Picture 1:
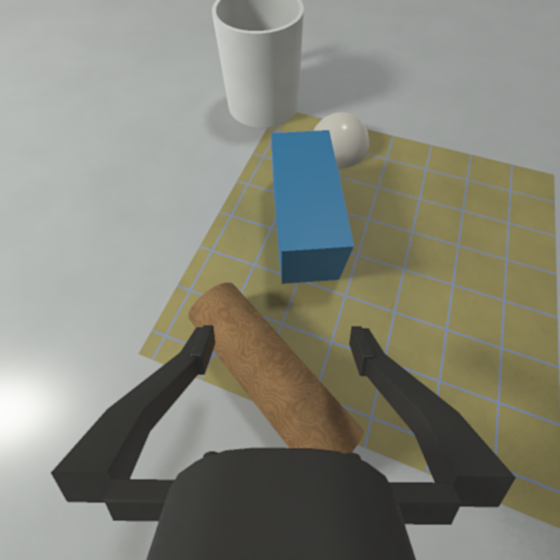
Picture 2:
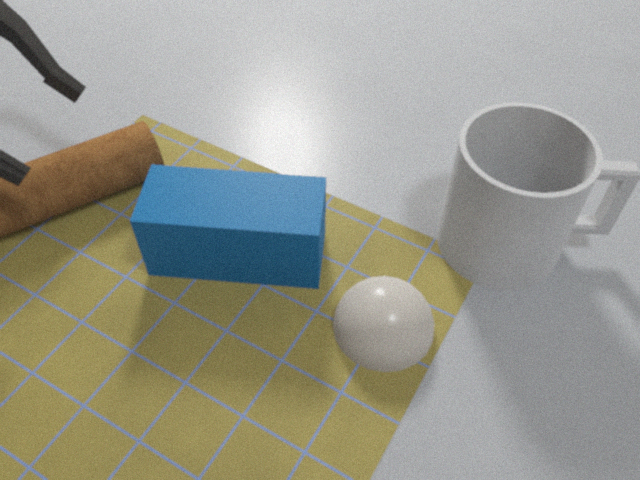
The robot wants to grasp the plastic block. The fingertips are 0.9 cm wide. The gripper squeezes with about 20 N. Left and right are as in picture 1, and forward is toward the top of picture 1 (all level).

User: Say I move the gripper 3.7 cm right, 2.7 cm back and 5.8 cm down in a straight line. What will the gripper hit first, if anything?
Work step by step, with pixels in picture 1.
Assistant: Path of the gripper's tip: (282, 334) to (336, 394)
Height above the table: 7.3 cm to 1.5 cm
After 3.7 cm, a finger hits the wooden rod at (253, 375).
Answer: The wooden rod
